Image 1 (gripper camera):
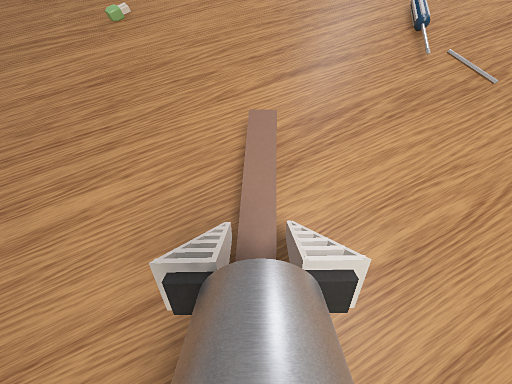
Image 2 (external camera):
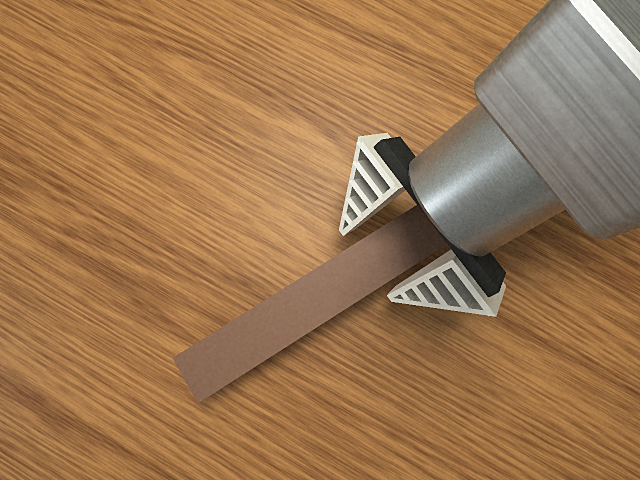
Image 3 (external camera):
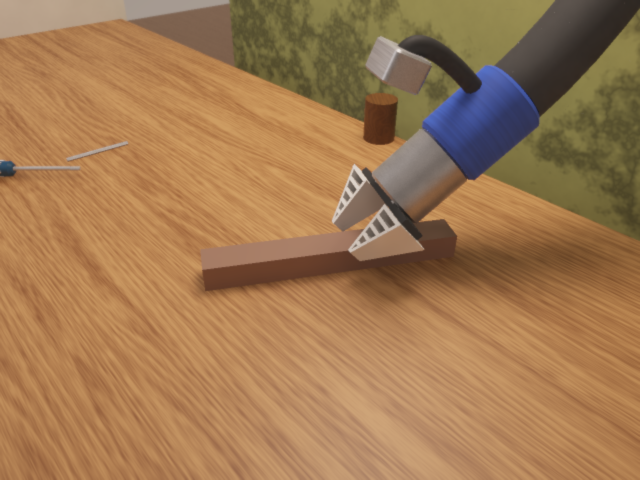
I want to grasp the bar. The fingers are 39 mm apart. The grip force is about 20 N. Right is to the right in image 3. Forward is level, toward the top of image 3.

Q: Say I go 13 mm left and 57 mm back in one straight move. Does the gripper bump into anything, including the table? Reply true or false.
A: true
